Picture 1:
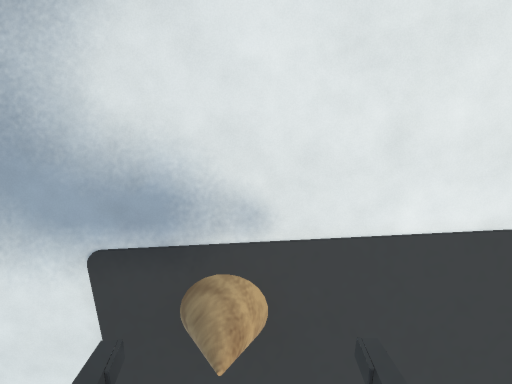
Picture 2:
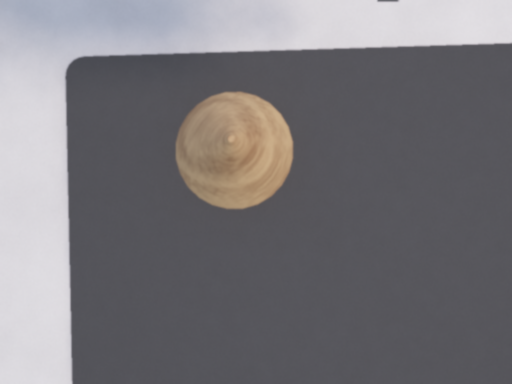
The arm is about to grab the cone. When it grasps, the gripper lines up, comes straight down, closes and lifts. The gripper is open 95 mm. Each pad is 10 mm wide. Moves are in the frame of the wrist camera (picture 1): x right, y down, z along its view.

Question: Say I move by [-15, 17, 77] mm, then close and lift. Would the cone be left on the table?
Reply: Yes

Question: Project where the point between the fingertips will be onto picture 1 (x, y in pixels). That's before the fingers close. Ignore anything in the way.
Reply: [221, 323]
